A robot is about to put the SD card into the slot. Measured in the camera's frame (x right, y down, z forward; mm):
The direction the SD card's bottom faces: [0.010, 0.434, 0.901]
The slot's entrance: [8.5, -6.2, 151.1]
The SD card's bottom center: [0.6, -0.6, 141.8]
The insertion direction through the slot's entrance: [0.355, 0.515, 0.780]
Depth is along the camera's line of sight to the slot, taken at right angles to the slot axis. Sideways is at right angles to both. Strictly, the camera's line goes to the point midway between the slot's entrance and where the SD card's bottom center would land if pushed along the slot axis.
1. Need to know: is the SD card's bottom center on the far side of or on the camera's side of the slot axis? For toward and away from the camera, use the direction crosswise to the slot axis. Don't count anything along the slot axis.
camera's side
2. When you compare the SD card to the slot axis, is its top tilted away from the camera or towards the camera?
towards
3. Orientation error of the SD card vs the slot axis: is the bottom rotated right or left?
left
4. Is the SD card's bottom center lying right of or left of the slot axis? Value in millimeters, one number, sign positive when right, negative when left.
-9.3
